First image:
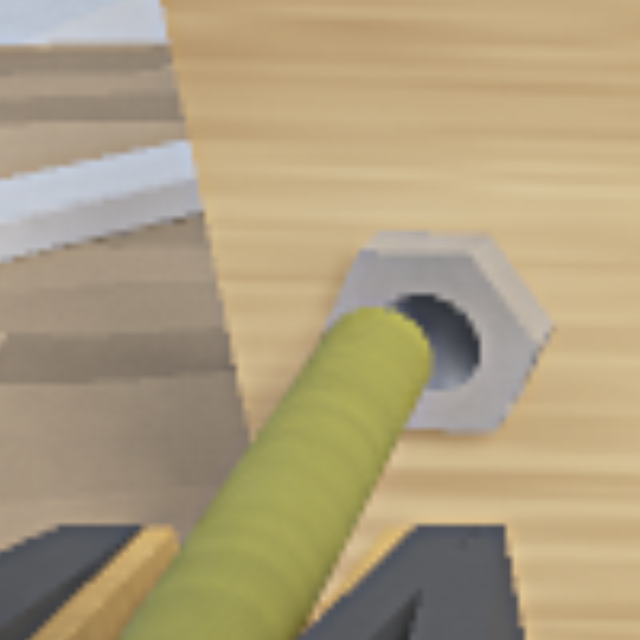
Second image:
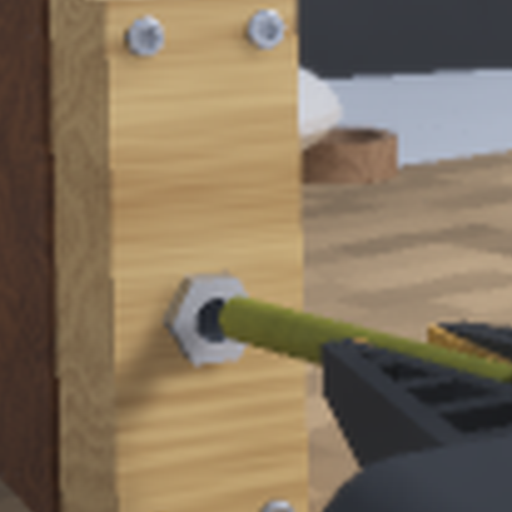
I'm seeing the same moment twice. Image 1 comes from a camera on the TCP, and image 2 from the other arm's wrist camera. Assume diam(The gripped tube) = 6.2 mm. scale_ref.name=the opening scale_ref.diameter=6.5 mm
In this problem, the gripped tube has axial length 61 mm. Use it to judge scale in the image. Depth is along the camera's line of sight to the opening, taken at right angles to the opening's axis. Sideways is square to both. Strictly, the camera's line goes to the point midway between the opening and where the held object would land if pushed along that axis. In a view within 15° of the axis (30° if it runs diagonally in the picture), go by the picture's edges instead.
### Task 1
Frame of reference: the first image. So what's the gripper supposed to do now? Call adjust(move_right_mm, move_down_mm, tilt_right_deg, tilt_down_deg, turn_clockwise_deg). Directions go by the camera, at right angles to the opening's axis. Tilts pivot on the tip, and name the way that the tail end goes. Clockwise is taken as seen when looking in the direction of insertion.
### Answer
adjust(0.0, 2.2, -10, 3, 0)
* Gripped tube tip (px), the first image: (377, 357)
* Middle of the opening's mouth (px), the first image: (428, 343)
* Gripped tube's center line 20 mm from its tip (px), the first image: (306, 479)
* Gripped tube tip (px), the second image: (238, 318)
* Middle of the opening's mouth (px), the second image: (216, 320)
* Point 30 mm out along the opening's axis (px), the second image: (303, 372)
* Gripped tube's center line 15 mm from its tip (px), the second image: (298, 334)
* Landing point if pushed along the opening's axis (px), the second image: (215, 305)
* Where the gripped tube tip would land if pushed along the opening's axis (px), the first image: (423, 310)

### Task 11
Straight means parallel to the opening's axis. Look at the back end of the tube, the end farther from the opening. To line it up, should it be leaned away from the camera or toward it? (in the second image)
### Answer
Toward it

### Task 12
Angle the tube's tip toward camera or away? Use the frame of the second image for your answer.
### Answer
away
